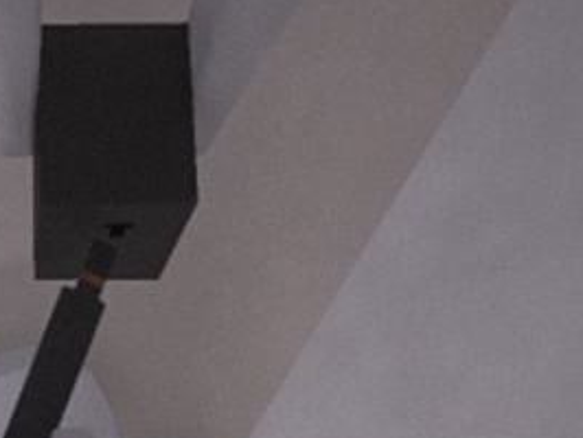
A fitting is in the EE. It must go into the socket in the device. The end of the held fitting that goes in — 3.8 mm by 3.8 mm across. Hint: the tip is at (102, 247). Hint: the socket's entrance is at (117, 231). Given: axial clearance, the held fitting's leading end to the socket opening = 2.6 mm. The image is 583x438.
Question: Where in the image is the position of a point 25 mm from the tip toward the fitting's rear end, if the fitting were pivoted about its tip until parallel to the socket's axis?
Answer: (107, 411)
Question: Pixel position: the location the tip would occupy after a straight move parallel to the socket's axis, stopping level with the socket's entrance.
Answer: (102, 231)
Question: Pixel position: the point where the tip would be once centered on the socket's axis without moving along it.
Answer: (118, 247)
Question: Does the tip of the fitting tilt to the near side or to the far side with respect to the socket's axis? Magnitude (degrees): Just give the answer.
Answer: near side, 2°
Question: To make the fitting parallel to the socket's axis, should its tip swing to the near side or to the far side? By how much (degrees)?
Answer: far side, 2°
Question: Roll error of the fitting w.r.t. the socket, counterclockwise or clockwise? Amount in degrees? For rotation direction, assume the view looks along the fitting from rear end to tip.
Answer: Unclear from this view: probably between 34° clockwise and 6° counterclockwise. I'd look again from closer, or from another side.
